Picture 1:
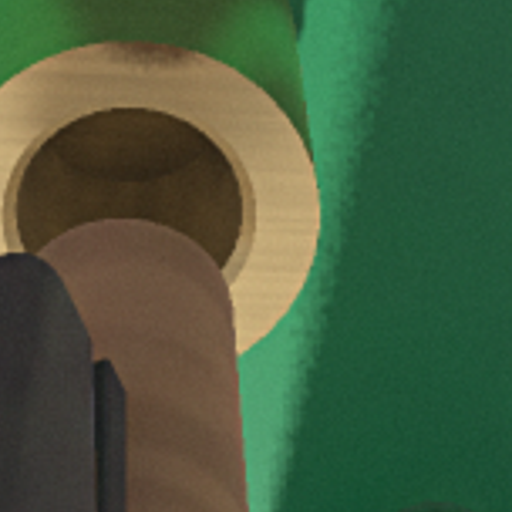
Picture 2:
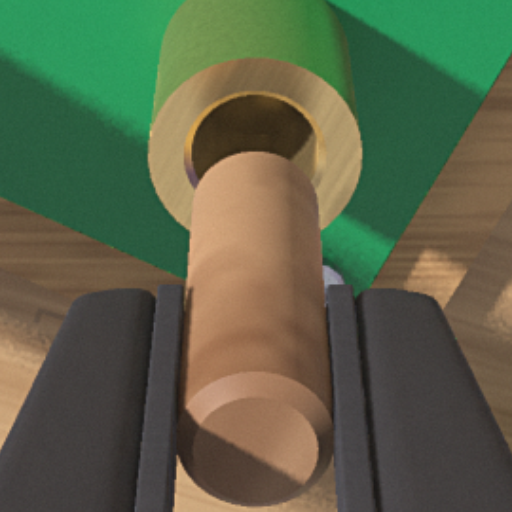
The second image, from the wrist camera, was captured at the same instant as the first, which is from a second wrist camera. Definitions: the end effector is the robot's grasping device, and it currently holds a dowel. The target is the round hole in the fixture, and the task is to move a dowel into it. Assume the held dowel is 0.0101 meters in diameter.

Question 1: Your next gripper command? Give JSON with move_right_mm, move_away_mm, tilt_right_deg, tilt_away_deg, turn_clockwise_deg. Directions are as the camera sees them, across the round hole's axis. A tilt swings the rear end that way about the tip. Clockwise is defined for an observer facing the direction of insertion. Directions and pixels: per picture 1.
{"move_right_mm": 0.4, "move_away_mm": -0.2, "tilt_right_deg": 0, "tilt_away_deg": 0, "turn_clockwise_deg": 0}

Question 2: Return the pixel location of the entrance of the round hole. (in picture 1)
(129, 217)

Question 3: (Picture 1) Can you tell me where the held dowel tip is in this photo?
(122, 308)

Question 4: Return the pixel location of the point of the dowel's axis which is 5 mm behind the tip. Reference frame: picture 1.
(122, 361)

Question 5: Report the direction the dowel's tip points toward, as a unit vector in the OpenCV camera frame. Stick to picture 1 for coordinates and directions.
[0.00, -0.34, 0.94]

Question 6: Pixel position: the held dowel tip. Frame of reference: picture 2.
(255, 202)

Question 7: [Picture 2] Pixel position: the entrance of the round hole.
(255, 156)

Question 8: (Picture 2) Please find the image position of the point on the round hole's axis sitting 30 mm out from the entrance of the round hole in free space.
(255, 347)

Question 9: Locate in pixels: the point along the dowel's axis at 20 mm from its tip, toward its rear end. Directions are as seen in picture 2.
(255, 335)

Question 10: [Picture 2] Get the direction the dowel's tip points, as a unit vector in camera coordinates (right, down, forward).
[0.00, -0.34, 0.94]

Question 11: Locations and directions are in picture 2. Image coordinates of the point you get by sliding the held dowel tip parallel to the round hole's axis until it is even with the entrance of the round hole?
(255, 152)

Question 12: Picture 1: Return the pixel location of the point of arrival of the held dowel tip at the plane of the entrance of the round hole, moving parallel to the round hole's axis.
(121, 220)

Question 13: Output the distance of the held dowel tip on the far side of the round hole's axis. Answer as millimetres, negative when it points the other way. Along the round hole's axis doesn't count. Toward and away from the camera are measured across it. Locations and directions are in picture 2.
-0.4
